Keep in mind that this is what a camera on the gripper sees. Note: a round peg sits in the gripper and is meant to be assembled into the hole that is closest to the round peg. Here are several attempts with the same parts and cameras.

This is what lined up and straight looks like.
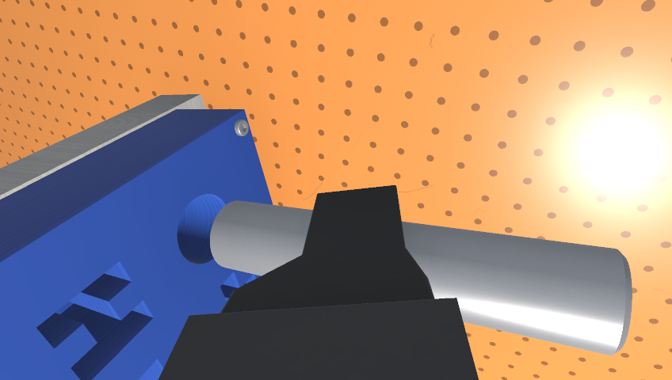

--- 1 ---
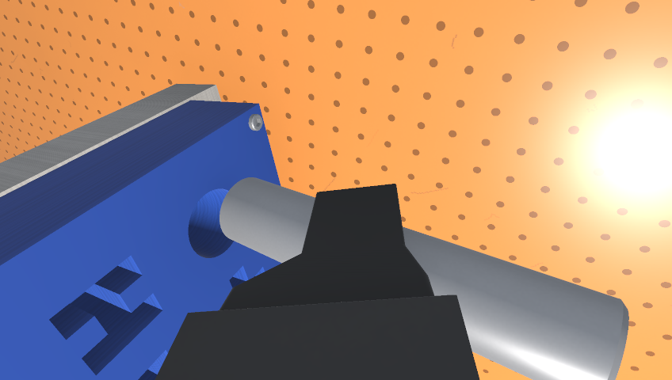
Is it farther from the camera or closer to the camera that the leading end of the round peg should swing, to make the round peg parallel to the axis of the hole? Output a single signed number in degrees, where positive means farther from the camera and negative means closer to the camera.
-2

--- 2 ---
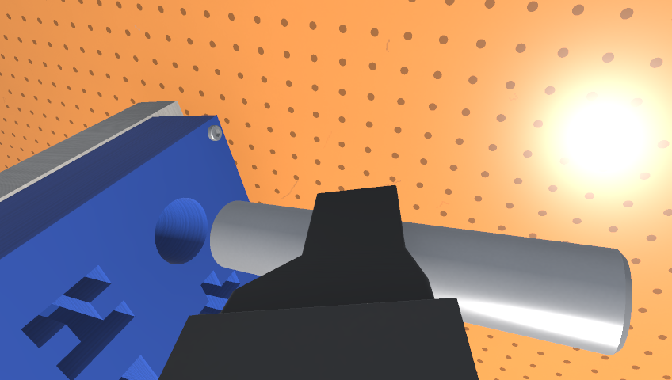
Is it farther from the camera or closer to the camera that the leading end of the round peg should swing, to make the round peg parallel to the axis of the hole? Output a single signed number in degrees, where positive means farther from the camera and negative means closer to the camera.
0

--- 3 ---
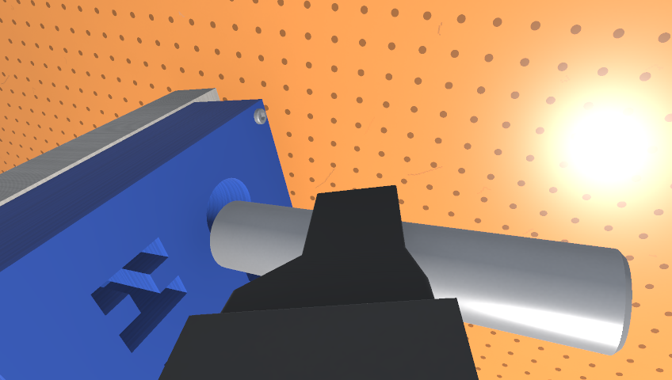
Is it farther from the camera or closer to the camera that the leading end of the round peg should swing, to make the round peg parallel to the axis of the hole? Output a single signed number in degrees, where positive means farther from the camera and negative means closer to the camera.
-1

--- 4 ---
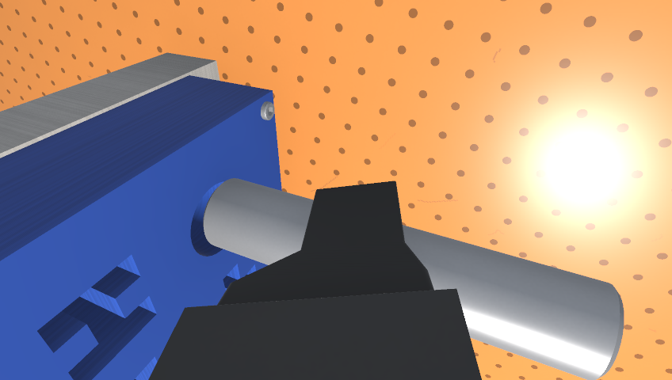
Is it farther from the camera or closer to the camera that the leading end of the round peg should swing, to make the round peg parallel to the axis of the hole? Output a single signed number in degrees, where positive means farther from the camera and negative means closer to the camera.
0
